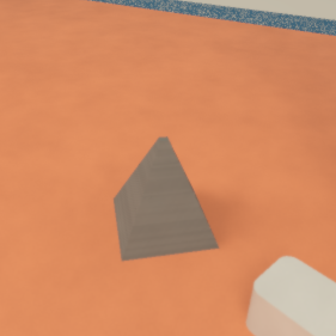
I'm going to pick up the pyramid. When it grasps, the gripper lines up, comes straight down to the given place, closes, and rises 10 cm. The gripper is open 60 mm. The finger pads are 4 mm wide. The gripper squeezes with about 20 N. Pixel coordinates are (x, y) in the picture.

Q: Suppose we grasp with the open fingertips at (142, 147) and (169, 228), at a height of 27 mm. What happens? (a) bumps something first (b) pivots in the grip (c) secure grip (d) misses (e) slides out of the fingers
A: c
